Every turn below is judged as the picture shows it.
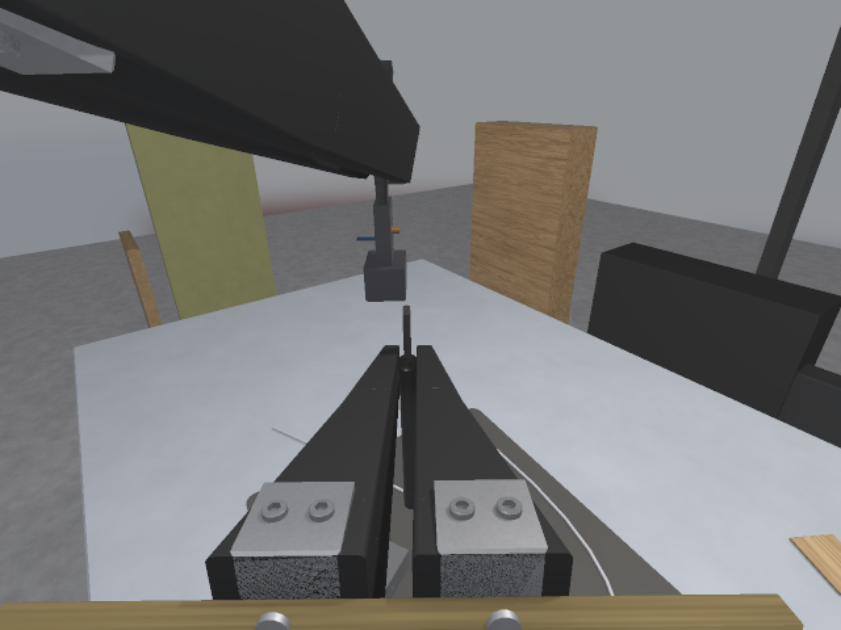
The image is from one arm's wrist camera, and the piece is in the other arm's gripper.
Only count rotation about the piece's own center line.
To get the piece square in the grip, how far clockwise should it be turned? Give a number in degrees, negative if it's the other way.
27
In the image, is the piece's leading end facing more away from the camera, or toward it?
away
